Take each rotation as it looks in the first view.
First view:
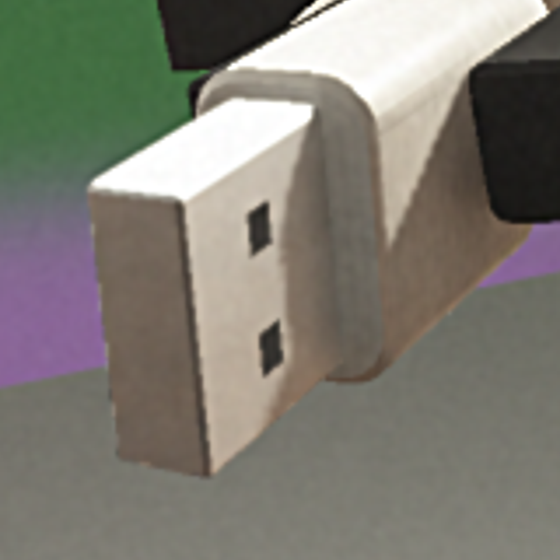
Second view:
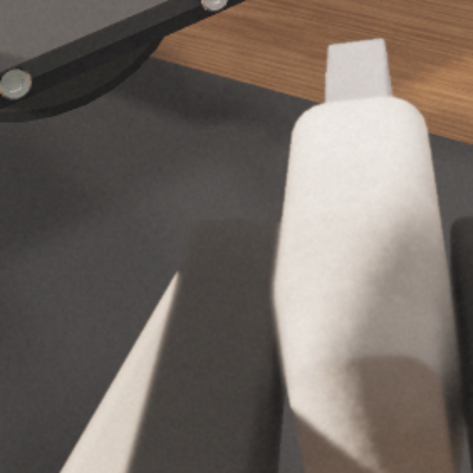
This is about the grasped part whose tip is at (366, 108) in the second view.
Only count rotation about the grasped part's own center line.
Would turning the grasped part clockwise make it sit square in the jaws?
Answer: No
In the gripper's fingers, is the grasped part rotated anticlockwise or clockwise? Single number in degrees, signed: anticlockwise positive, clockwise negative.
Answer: -6
